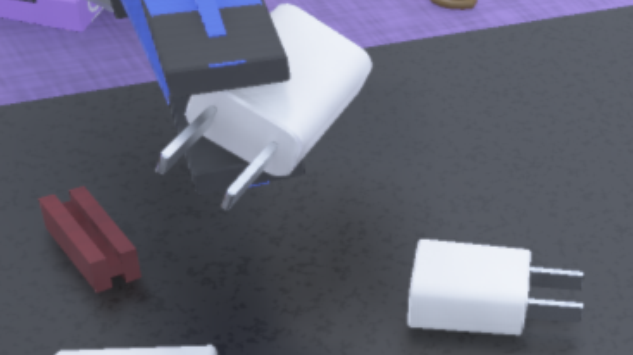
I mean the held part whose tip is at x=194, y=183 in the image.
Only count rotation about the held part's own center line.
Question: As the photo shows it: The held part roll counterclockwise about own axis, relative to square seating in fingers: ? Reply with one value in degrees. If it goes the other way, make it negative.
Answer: -22

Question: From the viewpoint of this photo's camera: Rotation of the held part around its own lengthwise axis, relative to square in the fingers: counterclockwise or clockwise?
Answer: Clockwise

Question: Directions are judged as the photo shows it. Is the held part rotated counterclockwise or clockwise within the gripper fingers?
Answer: Clockwise

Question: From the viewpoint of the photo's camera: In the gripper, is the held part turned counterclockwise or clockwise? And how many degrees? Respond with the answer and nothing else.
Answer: Clockwise, 22°
